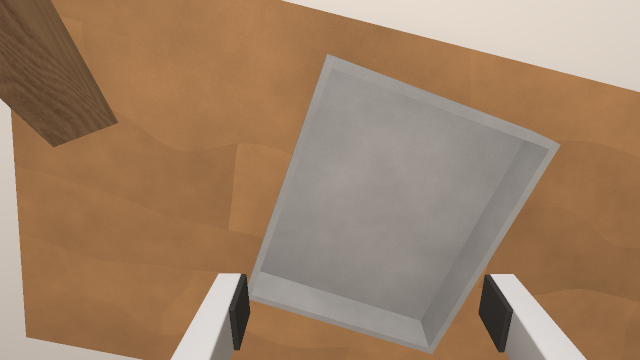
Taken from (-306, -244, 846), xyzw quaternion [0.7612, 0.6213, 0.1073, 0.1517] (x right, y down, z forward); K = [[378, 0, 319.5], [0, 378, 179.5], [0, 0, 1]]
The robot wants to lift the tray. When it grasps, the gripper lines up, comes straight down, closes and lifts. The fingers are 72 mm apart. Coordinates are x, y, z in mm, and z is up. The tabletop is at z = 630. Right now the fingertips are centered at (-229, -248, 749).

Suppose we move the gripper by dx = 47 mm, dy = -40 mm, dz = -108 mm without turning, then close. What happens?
It's held firmly, and lifts cleanly.

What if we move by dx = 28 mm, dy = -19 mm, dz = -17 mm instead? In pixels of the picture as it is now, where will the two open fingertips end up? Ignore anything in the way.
(229, 331) and (416, 332)

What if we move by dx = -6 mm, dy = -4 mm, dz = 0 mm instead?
(231, 278) and (467, 279)
